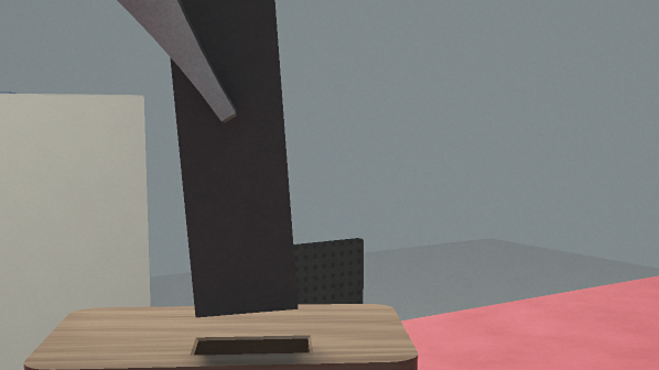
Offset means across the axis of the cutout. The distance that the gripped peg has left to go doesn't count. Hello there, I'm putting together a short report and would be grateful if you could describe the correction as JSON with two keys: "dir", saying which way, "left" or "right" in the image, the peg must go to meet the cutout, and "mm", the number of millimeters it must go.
{"dir": "right", "mm": 2}
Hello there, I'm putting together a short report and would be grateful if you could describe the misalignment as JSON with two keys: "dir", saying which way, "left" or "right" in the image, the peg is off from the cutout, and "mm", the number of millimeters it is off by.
{"dir": "left", "mm": 2}
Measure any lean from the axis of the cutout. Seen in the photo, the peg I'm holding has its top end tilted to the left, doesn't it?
Yes
